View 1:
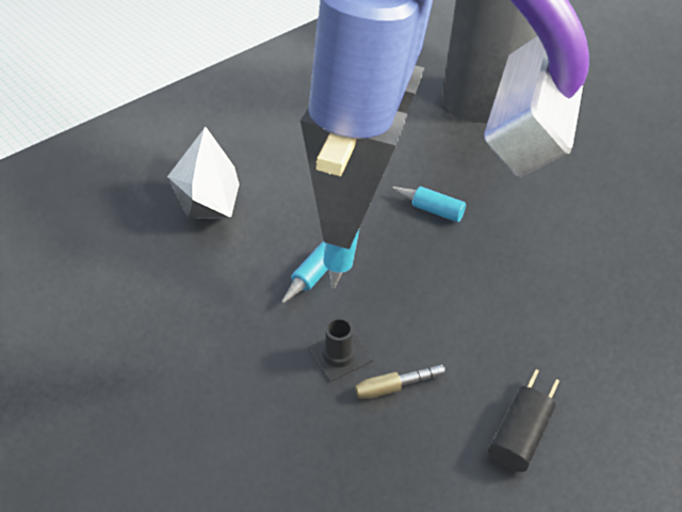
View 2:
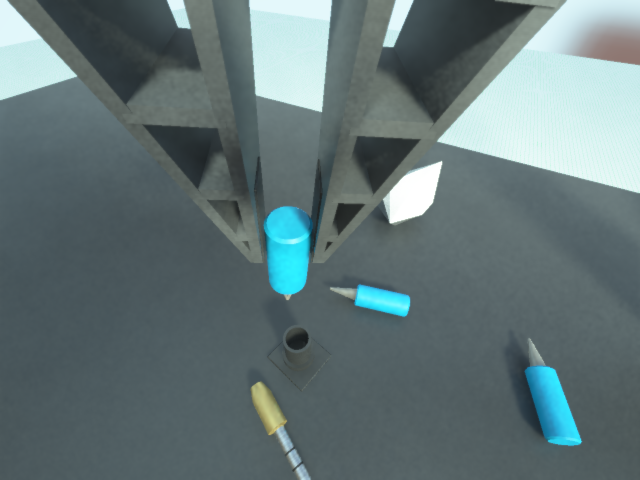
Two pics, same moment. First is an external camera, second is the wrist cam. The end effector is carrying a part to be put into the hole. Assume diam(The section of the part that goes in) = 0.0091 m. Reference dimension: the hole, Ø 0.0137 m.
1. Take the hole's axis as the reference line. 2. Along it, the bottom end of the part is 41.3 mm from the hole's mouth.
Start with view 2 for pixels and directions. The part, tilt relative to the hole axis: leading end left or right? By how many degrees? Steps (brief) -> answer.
Leading end at [287, 298]
50 mm back along its center line: [288, 236]
If it were straight, that would be at [278, 226]
The difference has a component of 8.7 px right
At about 2.91 px/mm, that's 8.7 / 2.91 = 3.0 mm
Its top leans asin(3.0 / 50) = 3° that way, so its leading end points left
Answer: 3° left
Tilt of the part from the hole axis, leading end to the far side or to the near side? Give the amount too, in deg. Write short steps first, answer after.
Leading end at [287, 298]
50 mm back along its center line: [288, 236]
If it were straight, that would be at [278, 226]
The difference has a component of 10.8 px to the near side
At about 2.09 px/mm, that's 10.8 / 2.09 = 5.2 mm
Its top leans asin(5.2 / 50) = 6° that way, so its leading end points to the far side
Answer: 6° to the far side
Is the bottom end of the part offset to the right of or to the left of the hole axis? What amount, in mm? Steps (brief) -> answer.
Leading end at [287, 298], hole at [297, 338]
Gap along the axis ≈ 41.3 mm
Pushed straight in, it lands at [292, 333]
Its miss has a component of 4.4 px left
Scale that way ≈ 1.7 px/mm
Offset = 4.4 / 1.7 = 2.6 mm
Answer: 2.6 mm left
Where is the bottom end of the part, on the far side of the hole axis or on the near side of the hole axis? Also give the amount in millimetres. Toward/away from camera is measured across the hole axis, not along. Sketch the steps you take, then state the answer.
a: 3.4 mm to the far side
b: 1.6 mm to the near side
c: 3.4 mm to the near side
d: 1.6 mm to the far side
View 2: leading end at [287, 298], hole at [297, 338]
View 1: leading end at [333, 287], hole at [339, 328]
Let g be the gap along the axis, d the offset away from view 2's camera, and s the offset to the right in view 2
s ≈ -2.6 mm
In view 2 it looks 18.8 mm out along the axis: 0.38 g + 0.92 d + 0.02 s = 18.8
In view 1 it looks 22.3 mm out along the axis: 0.58 g + 0.12 d + 0.8 s = 22.3
Solving: g = 41.3 mm, d = 3.4 mm
Answer: a
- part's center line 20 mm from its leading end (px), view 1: [337, 262]
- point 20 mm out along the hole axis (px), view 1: [339, 308]
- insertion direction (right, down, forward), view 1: [0.00, 0.67, 0.75]
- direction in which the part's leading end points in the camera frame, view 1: [-0.12, 0.69, 0.71]
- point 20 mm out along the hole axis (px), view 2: [295, 323]
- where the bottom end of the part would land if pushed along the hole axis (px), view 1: [333, 331]
